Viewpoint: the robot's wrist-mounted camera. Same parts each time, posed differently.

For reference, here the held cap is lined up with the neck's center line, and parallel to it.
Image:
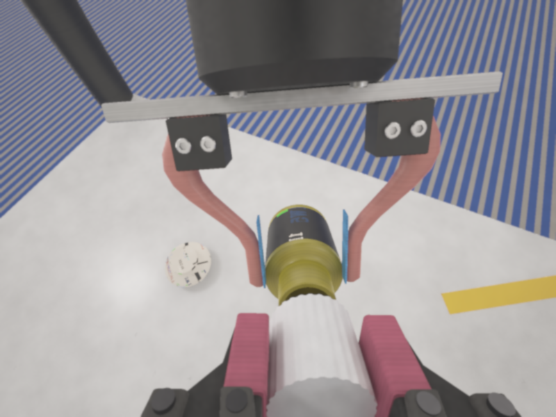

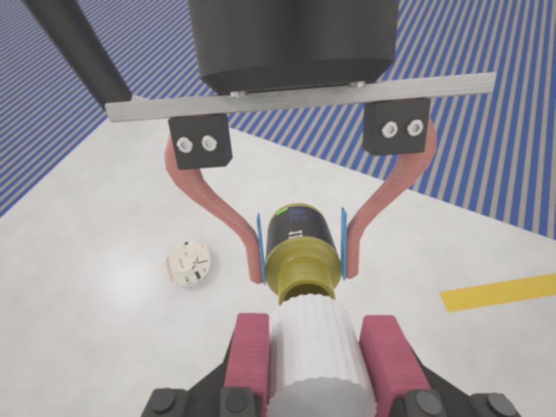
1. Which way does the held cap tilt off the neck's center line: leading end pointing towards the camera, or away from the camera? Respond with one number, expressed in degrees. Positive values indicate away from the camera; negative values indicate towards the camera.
0.0
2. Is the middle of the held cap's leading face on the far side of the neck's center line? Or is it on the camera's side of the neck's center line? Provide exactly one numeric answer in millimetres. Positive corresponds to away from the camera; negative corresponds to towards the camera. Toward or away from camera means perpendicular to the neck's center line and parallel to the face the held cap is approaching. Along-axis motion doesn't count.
-0.1
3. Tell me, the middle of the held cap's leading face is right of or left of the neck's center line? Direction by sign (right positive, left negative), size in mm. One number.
0.0
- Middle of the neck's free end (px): (306, 302)
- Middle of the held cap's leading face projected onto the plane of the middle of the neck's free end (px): (307, 301)
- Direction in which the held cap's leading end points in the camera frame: [0.01, -0.41, 0.91]

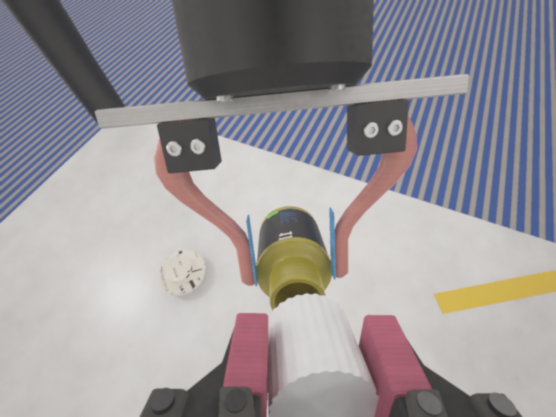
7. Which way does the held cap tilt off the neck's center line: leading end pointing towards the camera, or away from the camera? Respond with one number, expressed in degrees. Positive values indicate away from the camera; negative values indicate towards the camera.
0.8
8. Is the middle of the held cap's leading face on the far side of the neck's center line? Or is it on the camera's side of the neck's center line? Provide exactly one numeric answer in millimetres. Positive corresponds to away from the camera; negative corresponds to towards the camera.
0.4
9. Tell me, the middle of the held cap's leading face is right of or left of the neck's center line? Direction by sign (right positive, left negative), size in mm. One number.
2.0
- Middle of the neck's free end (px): (297, 301)
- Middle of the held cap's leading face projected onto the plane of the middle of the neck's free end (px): (302, 301)
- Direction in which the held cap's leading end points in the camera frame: [-0.06, -0.36, 0.93]

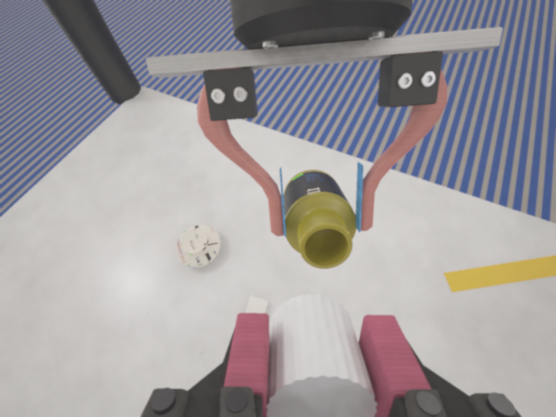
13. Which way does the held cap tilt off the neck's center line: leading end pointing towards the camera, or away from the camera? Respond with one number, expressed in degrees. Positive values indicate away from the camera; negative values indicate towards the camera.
0.3
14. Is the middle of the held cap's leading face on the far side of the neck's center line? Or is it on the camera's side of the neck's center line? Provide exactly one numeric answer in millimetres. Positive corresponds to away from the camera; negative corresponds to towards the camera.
12.2
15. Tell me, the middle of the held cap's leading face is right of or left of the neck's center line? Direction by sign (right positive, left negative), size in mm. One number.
-11.6
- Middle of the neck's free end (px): (326, 247)
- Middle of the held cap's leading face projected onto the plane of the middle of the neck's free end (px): (303, 276)
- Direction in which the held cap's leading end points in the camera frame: [0.01, -0.40, 0.91]

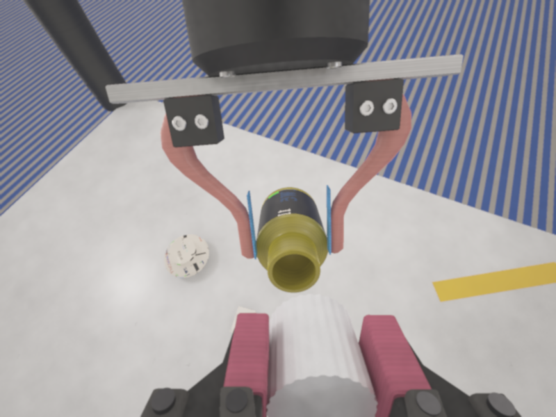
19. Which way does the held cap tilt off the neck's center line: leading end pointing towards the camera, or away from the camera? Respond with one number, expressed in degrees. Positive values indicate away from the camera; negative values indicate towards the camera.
0.4
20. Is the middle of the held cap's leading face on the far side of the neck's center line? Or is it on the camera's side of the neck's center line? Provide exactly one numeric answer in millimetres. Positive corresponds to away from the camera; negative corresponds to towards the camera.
6.4
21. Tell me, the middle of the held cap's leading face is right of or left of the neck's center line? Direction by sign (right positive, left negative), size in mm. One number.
3.7
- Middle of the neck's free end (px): (294, 272)
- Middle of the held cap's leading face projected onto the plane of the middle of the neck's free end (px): (304, 284)
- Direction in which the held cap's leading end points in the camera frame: [0.00, -0.40, 0.92]

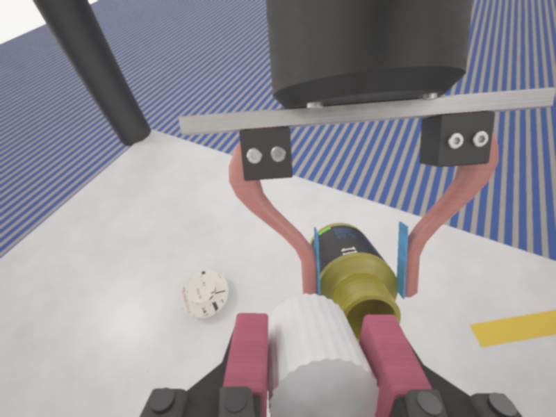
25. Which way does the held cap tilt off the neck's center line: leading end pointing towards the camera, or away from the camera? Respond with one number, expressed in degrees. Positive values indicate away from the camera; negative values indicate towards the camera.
0.9
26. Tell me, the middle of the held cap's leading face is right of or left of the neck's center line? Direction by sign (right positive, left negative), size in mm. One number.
-22.7
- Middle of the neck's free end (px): (370, 320)
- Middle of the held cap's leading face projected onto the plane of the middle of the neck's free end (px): (305, 320)
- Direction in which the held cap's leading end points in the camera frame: [-0.07, -0.25, 0.97]

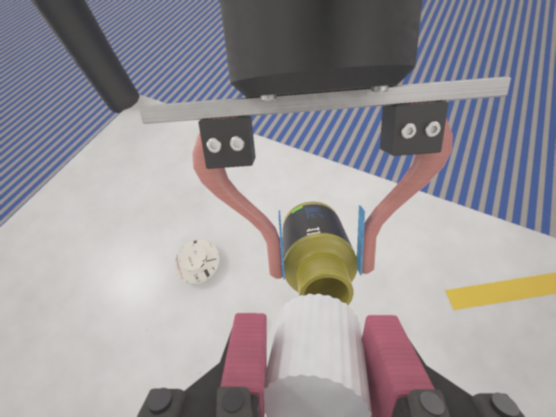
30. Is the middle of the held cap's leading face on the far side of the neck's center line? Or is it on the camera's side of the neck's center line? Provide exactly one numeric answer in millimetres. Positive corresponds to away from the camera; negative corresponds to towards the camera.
-2.3
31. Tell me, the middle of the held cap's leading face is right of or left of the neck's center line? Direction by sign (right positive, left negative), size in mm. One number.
-5.1
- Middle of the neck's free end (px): (326, 295)
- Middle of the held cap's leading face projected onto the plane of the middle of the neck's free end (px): (313, 293)
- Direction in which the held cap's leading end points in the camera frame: [0.18, -0.41, 0.90]

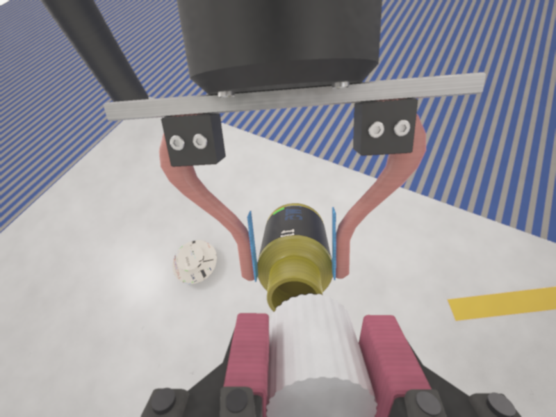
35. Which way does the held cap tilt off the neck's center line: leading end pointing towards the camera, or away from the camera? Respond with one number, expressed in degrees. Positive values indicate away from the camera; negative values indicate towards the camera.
-0.8
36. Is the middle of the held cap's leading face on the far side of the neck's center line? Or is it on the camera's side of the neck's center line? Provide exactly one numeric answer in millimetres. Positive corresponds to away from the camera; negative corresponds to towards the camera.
0.4
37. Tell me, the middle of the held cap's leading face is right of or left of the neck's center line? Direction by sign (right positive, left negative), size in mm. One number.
5.3
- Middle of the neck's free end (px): (294, 299)
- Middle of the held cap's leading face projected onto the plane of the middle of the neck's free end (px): (308, 300)
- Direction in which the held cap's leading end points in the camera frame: [0.01, -0.41, 0.91]
